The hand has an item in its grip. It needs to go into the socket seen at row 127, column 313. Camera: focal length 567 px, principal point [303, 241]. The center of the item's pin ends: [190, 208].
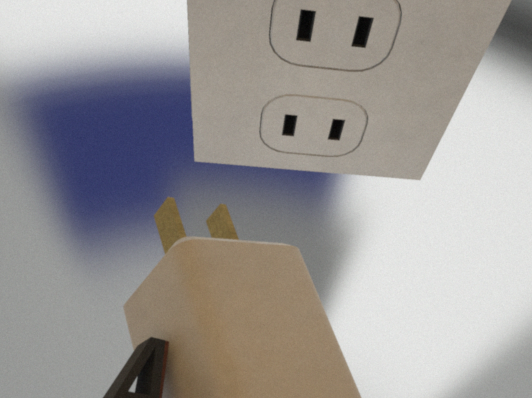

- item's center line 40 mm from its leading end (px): [249, 385]
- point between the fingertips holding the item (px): [244, 366]
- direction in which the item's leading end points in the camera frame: [-0.35, -0.82, 0.44]
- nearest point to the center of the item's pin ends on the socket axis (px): [314, 246]
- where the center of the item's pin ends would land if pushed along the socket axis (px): [206, 83]

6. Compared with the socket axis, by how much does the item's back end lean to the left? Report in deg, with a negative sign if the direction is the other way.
-21

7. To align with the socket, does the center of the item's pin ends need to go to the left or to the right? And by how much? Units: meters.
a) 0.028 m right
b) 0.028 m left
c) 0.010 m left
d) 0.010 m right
a

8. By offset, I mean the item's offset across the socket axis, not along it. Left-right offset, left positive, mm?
28 mm

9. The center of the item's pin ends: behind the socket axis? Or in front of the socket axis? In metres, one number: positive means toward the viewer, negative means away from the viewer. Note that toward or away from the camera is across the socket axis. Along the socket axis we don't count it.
0.013

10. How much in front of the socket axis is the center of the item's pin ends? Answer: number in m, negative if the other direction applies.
0.013

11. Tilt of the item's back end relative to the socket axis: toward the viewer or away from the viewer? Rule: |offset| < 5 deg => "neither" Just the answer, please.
neither

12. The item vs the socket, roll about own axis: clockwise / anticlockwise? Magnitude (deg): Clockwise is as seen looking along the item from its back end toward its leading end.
clockwise, 31 deg

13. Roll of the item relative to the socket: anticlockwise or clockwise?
clockwise
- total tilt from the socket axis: 21 deg
